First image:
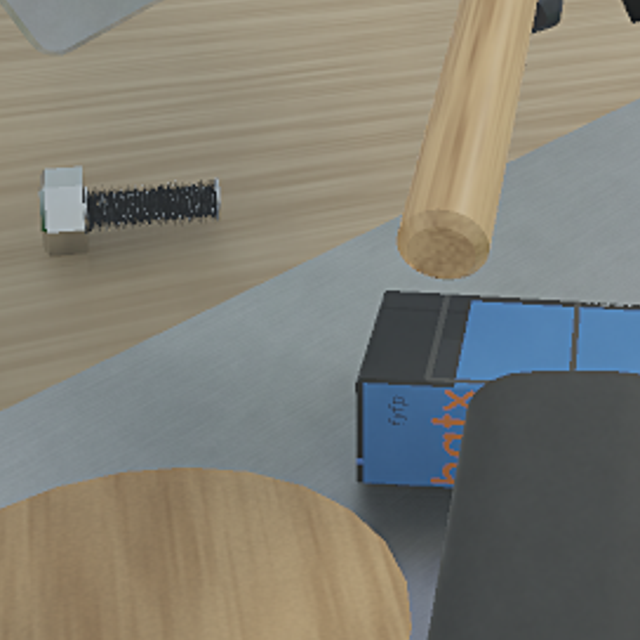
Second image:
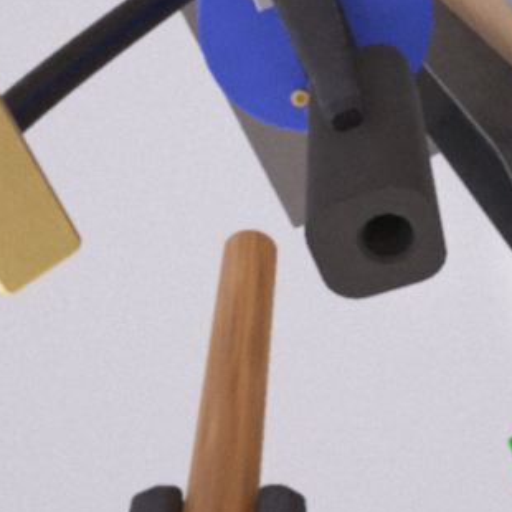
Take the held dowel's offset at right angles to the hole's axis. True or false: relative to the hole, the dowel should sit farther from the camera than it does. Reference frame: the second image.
True
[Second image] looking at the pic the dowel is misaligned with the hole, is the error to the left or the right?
to the left
